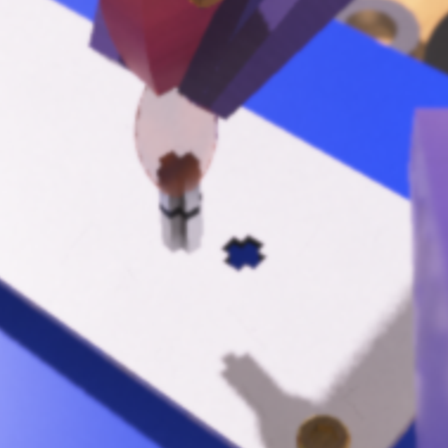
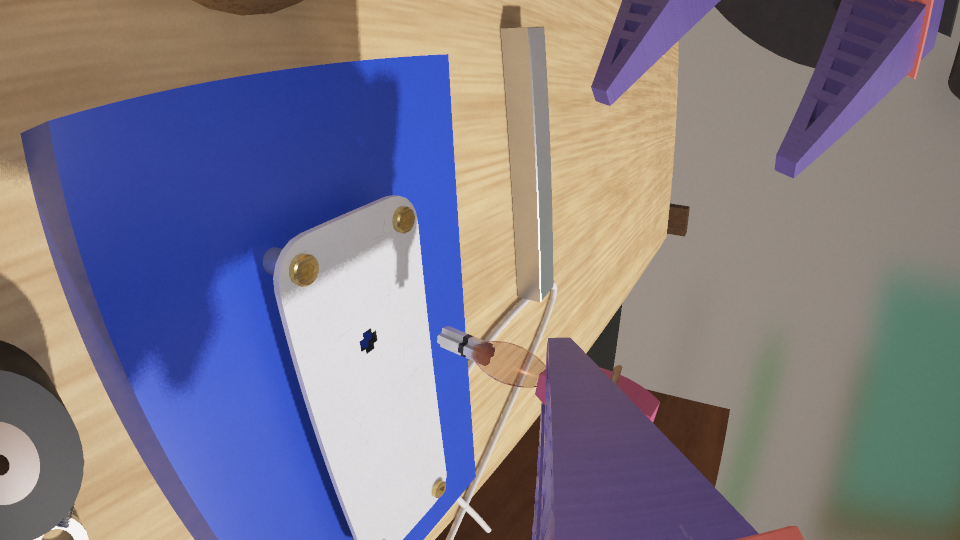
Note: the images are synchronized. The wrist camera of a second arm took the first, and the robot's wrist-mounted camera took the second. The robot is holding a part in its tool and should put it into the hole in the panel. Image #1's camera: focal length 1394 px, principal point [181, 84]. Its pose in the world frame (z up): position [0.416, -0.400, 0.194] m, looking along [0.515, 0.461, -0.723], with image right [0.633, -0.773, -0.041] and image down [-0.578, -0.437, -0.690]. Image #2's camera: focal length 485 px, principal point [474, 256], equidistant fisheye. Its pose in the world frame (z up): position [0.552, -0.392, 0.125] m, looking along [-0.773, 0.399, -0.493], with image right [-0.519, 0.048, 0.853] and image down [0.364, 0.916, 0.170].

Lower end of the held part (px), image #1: [183, 240]
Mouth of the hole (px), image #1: [243, 252]
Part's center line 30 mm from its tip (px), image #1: [169, 21]
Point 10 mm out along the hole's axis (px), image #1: [242, 199]
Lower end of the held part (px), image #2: [443, 335]
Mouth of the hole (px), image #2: [368, 341]
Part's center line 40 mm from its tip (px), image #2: [624, 409]
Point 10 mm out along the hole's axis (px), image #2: [406, 354]
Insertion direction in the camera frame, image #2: [-0.85, -0.17, 0.49]
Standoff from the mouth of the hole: 12.2 mm
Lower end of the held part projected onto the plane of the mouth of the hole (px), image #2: [398, 321]
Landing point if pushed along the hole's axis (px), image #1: [187, 305]
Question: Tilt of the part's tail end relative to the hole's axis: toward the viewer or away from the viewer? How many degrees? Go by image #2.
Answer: Toward, 0.8°
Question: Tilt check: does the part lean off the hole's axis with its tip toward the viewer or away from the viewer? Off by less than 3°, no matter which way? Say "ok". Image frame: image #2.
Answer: ok
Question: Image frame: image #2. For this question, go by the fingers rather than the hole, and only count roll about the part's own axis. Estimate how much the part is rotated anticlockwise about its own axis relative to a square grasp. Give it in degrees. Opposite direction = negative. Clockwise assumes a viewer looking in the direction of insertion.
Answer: -13.5
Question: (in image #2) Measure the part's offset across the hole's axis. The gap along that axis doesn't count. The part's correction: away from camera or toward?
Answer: Toward the camera.
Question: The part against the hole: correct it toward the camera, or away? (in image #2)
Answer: toward the camera
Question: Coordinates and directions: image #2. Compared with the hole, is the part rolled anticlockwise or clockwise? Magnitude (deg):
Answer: Clockwise, 13.2°
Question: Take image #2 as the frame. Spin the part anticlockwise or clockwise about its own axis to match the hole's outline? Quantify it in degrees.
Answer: Anticlockwise, 13.2°
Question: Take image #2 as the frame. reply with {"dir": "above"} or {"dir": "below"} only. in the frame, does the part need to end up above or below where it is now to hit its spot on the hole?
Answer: {"dir": "below"}
